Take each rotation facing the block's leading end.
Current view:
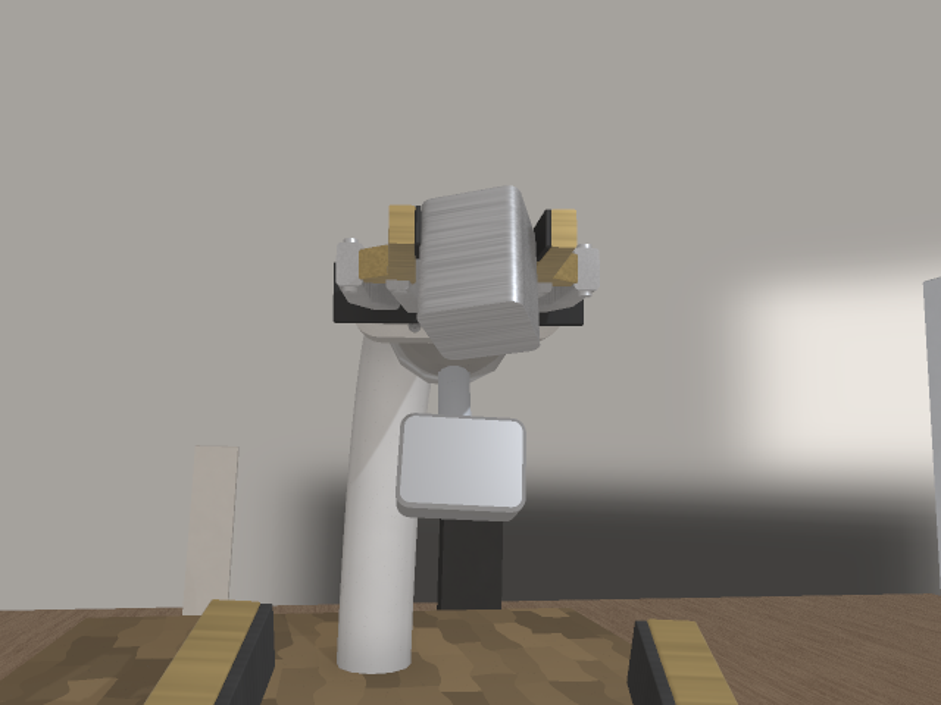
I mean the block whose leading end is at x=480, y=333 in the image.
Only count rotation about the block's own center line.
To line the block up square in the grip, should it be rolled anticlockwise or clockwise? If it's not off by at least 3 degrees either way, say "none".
clockwise
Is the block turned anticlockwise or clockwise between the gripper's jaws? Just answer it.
anticlockwise
